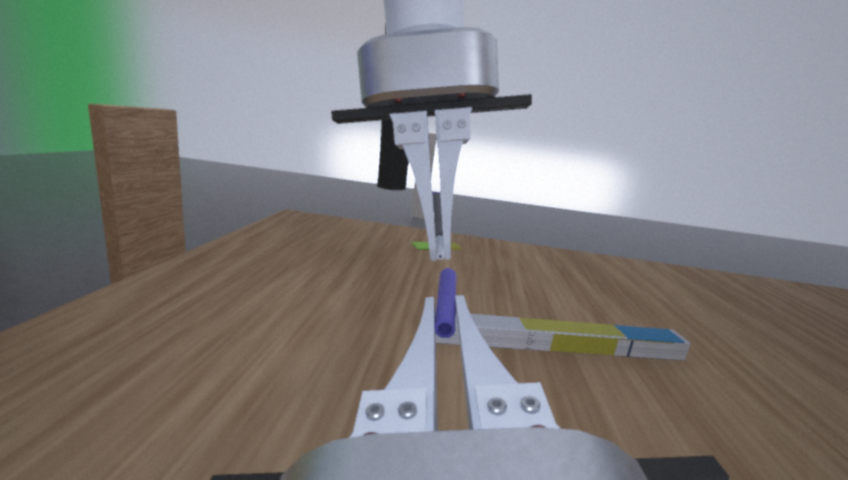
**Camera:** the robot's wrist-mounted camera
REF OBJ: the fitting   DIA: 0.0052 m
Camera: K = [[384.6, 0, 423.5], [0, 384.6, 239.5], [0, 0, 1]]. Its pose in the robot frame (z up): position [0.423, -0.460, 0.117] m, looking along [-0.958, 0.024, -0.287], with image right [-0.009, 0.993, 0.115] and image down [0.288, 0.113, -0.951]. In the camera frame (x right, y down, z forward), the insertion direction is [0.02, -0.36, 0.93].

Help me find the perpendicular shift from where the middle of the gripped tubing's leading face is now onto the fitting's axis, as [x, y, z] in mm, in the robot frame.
[-0.2, -2.9, -2.7]
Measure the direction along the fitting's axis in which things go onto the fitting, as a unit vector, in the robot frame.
[-1.00, 0.00, 0.08]
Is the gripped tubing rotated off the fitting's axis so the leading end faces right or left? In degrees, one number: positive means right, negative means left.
3.8
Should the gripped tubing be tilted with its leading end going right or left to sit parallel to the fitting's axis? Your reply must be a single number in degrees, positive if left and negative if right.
3.8
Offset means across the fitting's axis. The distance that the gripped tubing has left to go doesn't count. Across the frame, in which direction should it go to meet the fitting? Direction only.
left
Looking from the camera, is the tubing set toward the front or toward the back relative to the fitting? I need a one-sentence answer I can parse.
It is set toward the front.
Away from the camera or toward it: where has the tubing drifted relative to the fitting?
Toward it
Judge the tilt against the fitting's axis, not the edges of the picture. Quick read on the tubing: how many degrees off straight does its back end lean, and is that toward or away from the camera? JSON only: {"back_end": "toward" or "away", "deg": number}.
{"back_end": "toward", "deg": 1.7}
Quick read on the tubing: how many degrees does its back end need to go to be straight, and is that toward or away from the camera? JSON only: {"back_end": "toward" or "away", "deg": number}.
{"back_end": "away", "deg": 1.7}
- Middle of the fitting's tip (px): (440, 256)
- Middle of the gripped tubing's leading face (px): (448, 275)
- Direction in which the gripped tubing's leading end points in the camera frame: [0.09, -0.34, 0.94]
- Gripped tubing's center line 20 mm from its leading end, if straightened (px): (449, 294)
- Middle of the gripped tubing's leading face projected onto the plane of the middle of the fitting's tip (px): (446, 252)
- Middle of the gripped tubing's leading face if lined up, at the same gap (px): (441, 279)
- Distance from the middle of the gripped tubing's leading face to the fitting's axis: 4 mm
